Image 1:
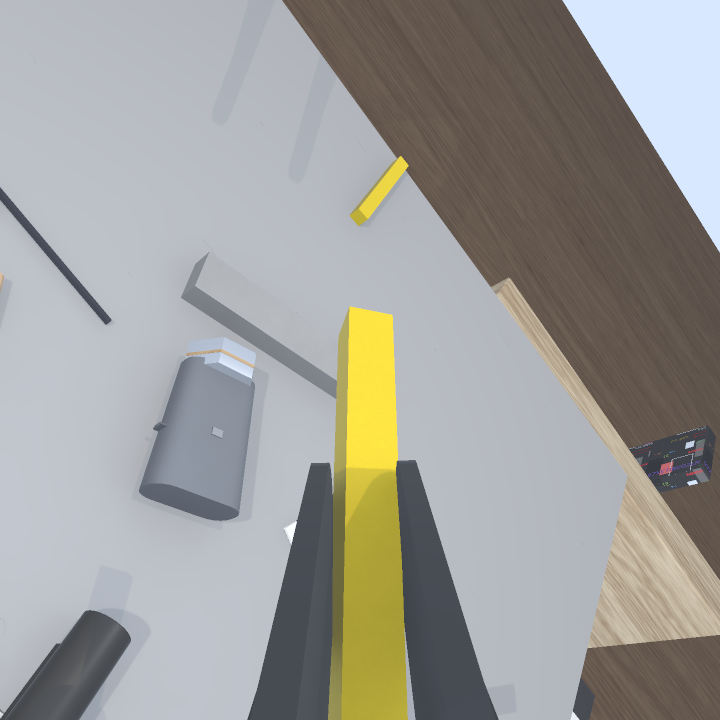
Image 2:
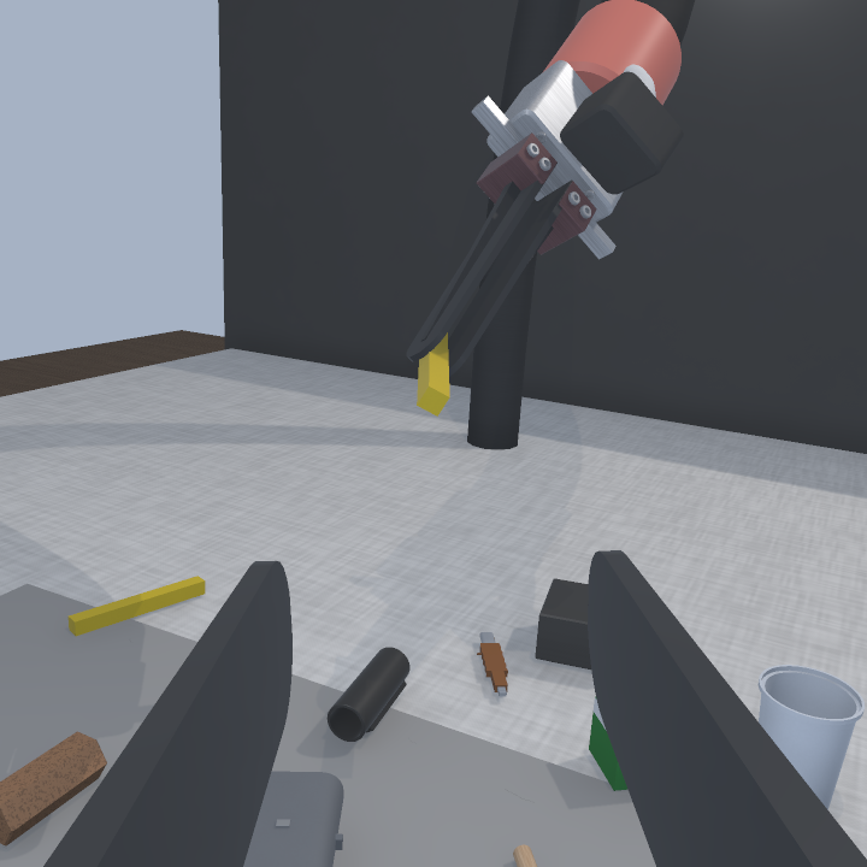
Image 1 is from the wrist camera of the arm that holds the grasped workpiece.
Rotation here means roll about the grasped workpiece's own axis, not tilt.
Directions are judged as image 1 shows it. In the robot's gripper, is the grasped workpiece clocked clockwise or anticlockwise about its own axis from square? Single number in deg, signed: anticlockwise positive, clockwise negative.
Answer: -17
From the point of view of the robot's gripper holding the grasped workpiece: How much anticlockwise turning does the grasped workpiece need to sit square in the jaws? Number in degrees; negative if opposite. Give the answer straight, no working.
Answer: +17
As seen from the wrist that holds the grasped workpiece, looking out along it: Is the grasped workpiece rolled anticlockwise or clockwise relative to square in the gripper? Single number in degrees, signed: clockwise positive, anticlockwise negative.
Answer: +17
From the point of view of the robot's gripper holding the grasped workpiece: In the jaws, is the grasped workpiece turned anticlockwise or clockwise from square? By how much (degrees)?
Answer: 17° clockwise
